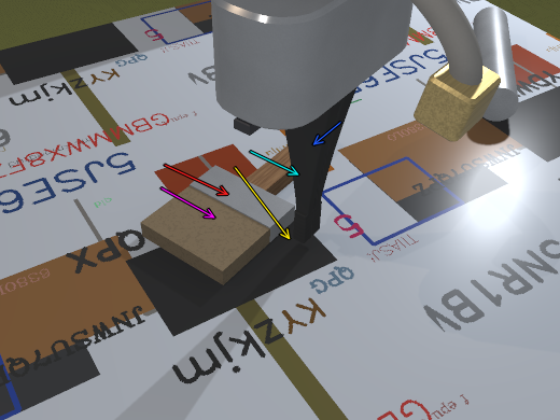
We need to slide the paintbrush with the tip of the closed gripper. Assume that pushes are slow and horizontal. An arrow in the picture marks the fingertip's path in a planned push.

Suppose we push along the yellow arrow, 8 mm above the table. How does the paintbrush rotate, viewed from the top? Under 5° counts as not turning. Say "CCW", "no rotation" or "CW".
CW
